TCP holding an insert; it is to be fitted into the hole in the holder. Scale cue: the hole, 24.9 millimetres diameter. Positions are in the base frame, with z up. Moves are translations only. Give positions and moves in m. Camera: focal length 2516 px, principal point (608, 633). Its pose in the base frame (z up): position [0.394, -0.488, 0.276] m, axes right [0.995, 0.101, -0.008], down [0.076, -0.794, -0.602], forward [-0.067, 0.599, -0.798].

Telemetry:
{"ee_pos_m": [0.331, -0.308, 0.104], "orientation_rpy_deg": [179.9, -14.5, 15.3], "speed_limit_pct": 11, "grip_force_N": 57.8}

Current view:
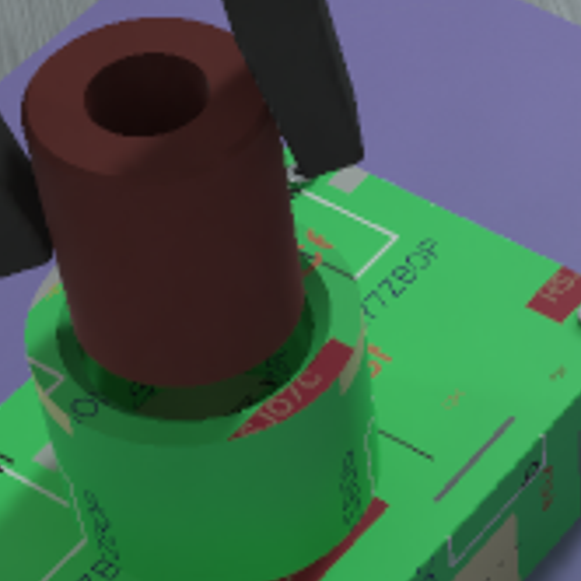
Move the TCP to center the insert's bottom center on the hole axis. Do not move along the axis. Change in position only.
[0.000, 0.000, 0.000]
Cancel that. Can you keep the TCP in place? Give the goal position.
[0.331, -0.308, 0.104]
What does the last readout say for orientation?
[179.9, -14.5, 15.3]
